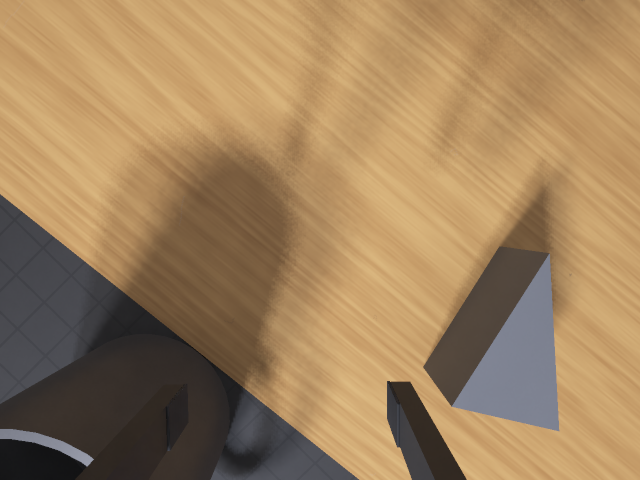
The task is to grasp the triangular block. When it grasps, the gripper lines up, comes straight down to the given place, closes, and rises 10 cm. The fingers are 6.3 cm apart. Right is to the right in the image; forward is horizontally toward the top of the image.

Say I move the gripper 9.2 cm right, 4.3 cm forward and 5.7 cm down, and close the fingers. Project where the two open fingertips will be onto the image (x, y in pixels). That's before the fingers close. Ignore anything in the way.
[428, 251] and [564, 250]

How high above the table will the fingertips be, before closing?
2.5 cm

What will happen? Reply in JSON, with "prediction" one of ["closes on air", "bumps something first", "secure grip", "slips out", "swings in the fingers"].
{"prediction": "secure grip"}

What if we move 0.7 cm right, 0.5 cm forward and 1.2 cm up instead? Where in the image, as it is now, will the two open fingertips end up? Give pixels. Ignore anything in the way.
[198, 405] and [420, 402]

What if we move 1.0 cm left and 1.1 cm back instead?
[157, 436] and [355, 433]

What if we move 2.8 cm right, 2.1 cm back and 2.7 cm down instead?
[284, 421] and [445, 419]

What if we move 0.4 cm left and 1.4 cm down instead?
[189, 383] and [367, 381]

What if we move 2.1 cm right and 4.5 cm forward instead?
[253, 262] and [455, 260]

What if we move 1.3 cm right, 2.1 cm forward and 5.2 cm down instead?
[254, 302] and [394, 300]

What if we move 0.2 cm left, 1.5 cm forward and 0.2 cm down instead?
[184, 353] and [381, 350]
